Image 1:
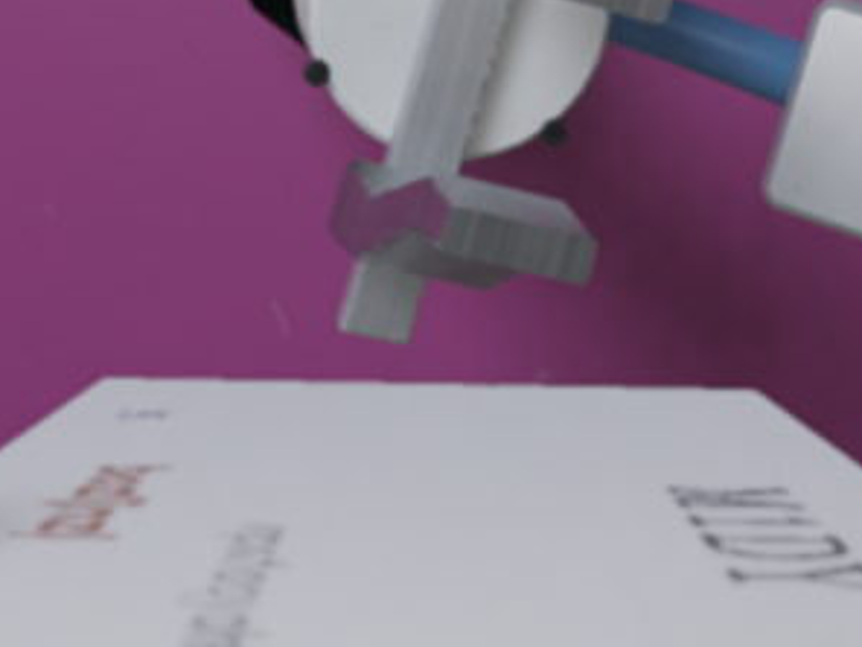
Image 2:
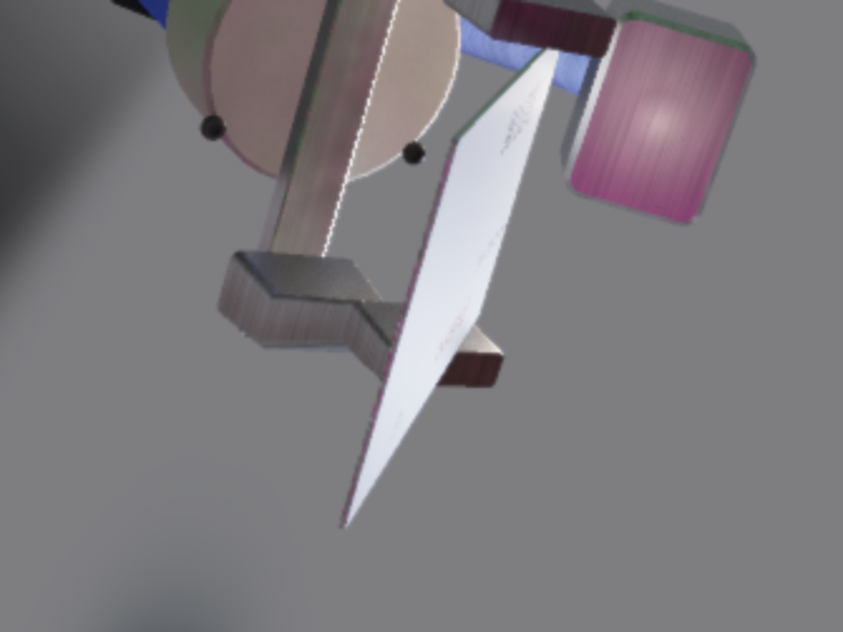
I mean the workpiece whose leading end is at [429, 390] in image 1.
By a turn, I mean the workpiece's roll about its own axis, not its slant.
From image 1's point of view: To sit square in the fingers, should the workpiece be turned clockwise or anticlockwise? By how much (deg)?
1 degree anticlockwise

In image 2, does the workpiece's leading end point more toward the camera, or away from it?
toward
